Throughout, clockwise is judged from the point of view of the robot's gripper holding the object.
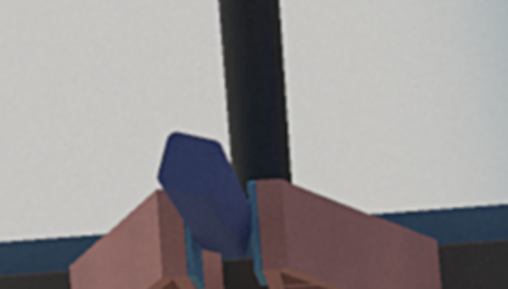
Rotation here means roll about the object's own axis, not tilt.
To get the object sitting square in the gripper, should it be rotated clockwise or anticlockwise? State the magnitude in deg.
18 degrees clockwise
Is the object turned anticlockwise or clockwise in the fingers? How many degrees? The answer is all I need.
18 degrees anticlockwise
